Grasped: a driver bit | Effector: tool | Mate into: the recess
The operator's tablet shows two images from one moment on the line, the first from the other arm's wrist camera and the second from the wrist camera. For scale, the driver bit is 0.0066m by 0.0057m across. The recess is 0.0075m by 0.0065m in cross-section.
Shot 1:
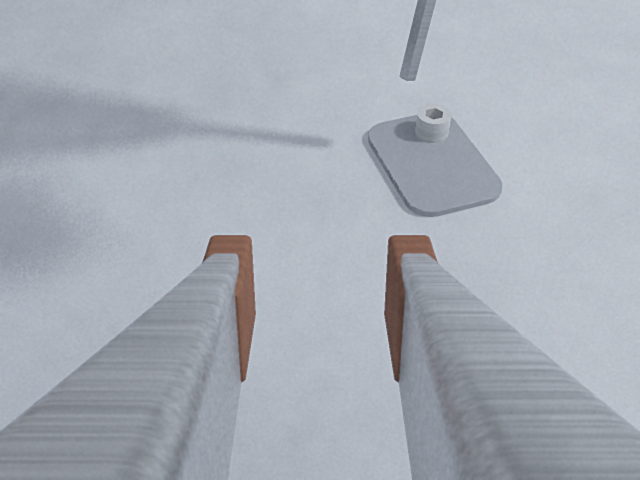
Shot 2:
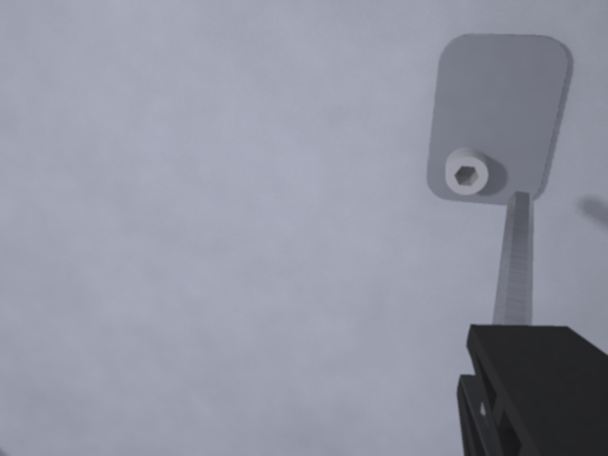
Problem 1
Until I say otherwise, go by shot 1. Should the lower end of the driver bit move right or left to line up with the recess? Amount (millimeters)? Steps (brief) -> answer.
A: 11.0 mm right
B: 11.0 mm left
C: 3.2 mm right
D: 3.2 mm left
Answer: Tip at (407, 77), recess at (434, 113)
Gap along the axis ≈ 19.9 mm
Pushed straight in, it lands at (403, 123)
Its miss has a component of 29.6 px left
Scale that way ≈ 2.7 px/mm
Offset = 29.6 / 2.7 = 11.0 mm
Answer: A
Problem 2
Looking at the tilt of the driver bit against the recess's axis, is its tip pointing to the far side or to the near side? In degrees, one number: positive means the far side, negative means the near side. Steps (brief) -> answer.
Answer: If it were straight, the driver bit would be seen about 57° from end-on
It's seen about 60° from end-on
Its tail end leans 60 - 57 = 3° to the far side, so its tip points to the near side
Answer: -3
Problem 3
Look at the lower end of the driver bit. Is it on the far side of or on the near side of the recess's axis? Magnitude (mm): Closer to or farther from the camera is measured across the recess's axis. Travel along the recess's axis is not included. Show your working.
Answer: Shot 1: tip at (407, 77), recess at (434, 113)
Shot 2: tip at (521, 201), recess at (466, 176)
Let g be the gap along the axis, d the offset away from shot 1's camera, and s the offset to the right in shot 1
s ≈ -10.9 mm
In shot 1 it looks 11.5 mm out along the axis: 0.81 g + 0.58 d + 0.02 s = 11.5
In shot 2 it looks 13.4 mm across the axis (right is positive): -0.64 d - 0.77 s = 13.4
Solving: g = 20.1 mm, d = -7.8 mm
Answer: near side, 7.8 mm
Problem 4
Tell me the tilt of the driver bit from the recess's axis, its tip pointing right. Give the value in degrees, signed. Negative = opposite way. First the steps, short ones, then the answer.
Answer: Tip at (407, 77)
20 mm back along its center line: (421, 23)
If it were straight, that would be at (412, 24)
The difference has a component of 8.5 px right
At about 3.08 px/mm, that's 8.5 / 3.08 = 2.8 mm
Its tail end leans asin(2.8 / 20) = 8° that way, so its tip points left
Answer: -8
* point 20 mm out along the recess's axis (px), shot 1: (440, 67)
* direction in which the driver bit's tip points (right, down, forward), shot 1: [-0.13, 0.70, 0.71]
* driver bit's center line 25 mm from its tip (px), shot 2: (518, 242)
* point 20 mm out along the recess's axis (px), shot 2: (468, 202)
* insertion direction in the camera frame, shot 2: [0.24, -0.46, 0.86]
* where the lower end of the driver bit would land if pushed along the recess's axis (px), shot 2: (512, 174)
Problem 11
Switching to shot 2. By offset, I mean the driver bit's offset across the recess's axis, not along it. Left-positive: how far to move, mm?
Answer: 13.2 mm
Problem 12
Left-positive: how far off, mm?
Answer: -13.2 mm
